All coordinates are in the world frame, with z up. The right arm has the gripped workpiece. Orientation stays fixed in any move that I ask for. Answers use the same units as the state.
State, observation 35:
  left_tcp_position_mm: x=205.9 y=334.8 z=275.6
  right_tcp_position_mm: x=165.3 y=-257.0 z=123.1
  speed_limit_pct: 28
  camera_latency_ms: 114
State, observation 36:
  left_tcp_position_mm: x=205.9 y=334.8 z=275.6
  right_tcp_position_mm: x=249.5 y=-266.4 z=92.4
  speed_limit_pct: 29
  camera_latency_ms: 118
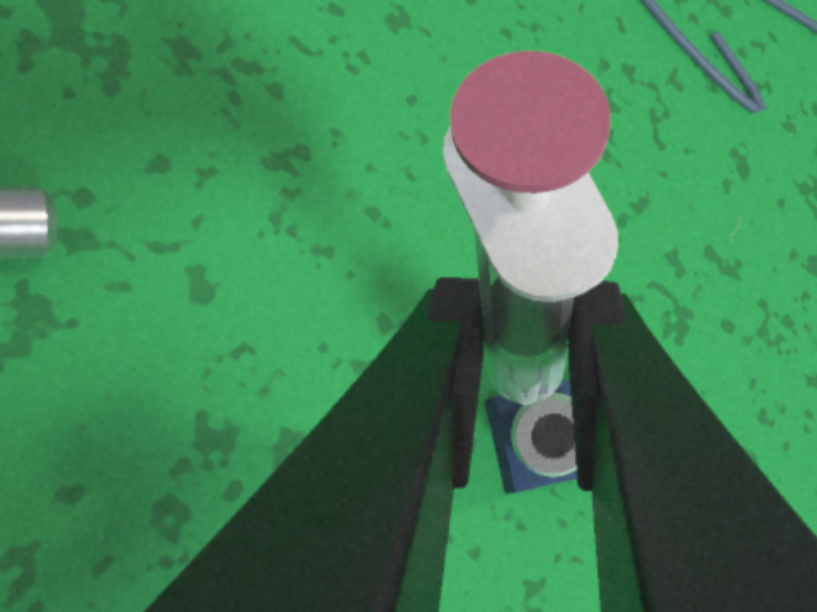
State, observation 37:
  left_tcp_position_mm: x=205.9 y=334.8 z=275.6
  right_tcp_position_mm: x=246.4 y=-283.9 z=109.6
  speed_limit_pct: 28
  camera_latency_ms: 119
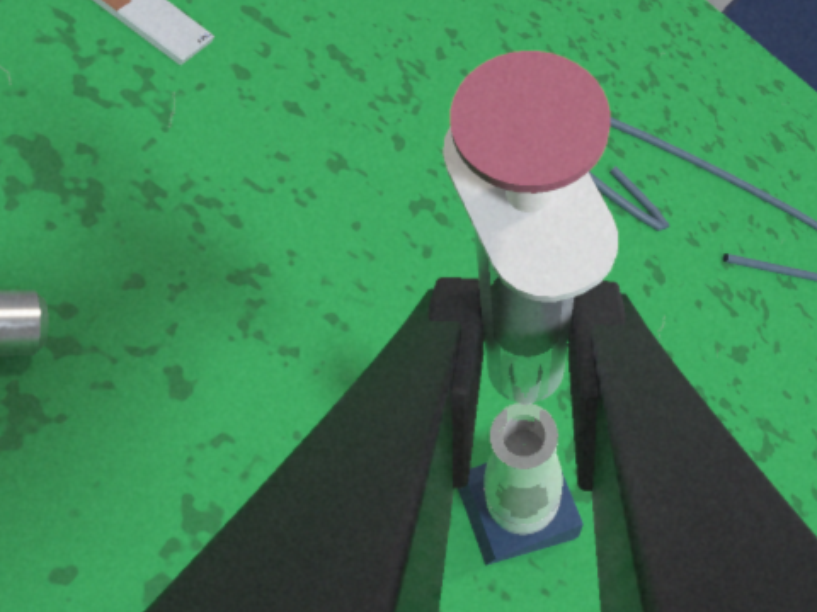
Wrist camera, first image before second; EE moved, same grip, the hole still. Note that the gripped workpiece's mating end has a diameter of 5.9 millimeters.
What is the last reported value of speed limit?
28%
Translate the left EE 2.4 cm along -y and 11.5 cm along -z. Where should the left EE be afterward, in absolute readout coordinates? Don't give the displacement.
x=205.9 y=310.8 z=160.6
